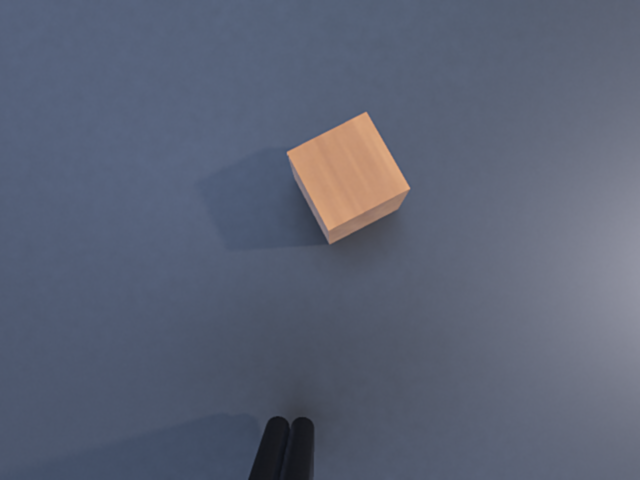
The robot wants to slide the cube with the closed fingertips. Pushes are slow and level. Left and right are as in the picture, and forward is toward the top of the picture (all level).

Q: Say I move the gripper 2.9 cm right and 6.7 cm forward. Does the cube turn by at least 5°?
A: Yes.
